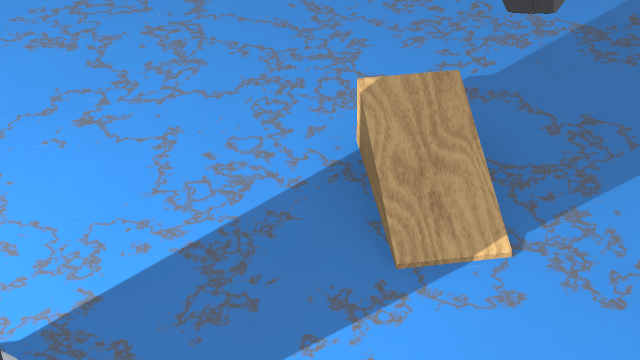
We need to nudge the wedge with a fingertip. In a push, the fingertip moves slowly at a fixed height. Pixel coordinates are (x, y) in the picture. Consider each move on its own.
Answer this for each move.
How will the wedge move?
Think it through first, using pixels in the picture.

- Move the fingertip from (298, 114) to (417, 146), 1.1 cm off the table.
Center of mass: (422, 155)
Looking along the push, its line passes 1.0 cm left of the center of mass.
Pushing on the left turns it clockwise.
Answer: It slides, and turns clockwise by about 35° (seen from above).

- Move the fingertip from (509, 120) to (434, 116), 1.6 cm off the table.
Center of mass: (422, 155)
Looking along the push, its line passes 3.4 cm right of the center of mass.
Pushing on the right turns it counterclockwise.
Answer: It slides, and turns counterclockwise by about 25° (seen from above).

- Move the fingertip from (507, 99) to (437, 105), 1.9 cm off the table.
Center of mass: (422, 155)
Looking along the push, its line passes 3.7 cm right of the center of mass.
Pushing on the right turns it counterclockwise.
Answer: It slides, and turns counterclockwise by about 20° (seen from above).
